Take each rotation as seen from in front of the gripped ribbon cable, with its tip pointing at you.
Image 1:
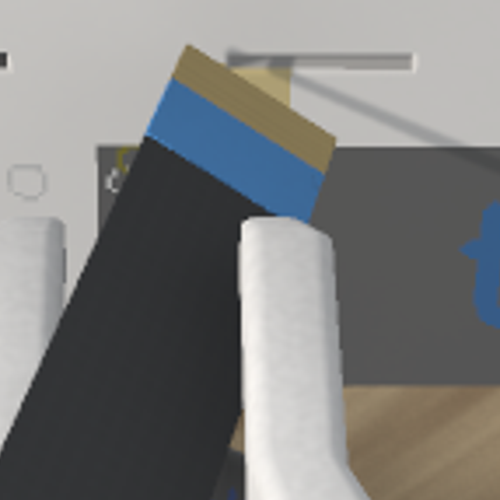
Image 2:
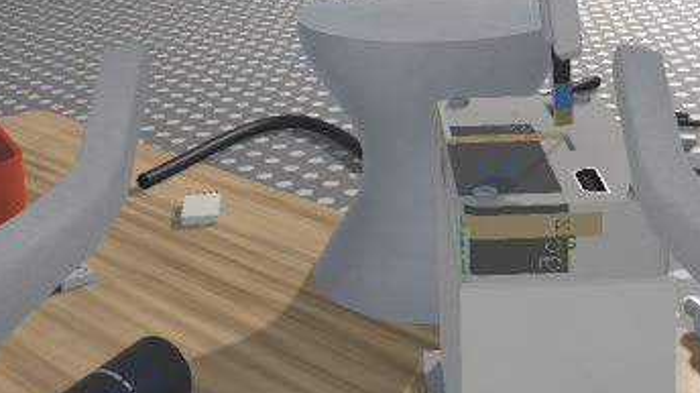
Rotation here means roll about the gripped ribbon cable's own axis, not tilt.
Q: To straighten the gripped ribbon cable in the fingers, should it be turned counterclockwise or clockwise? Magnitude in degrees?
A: 29 degrees clockwise
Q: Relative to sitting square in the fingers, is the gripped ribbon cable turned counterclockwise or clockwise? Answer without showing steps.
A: counterclockwise
